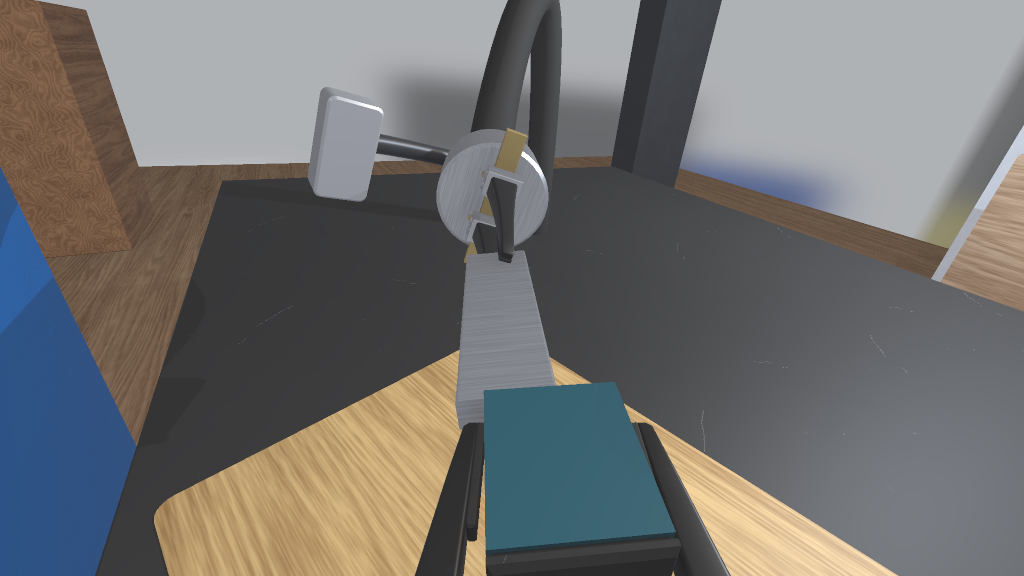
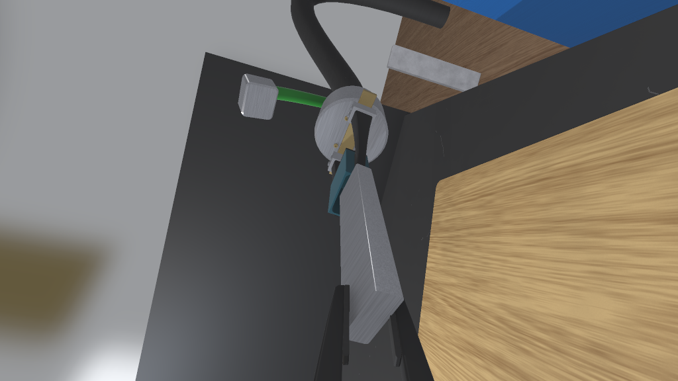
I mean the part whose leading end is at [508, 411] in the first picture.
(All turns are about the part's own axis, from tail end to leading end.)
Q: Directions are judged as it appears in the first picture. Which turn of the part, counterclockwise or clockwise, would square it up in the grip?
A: Clockwise
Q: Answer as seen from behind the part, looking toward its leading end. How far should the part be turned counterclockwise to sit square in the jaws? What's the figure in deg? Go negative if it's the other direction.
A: 23
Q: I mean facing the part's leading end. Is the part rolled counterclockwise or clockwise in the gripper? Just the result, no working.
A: Counterclockwise
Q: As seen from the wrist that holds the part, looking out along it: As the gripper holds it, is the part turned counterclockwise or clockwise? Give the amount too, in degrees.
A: Clockwise, 23°
